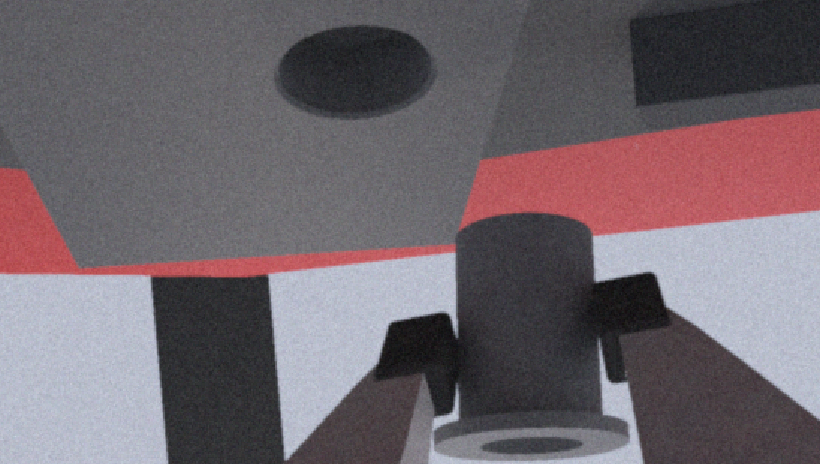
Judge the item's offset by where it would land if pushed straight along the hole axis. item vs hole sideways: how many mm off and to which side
19.2 mm, right

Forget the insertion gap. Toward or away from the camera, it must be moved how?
Toward the camera

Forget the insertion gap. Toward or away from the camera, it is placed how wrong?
Too far away from the camera

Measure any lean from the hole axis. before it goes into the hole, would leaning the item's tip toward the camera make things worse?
yes

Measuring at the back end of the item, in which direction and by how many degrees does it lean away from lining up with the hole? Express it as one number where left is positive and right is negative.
+7°
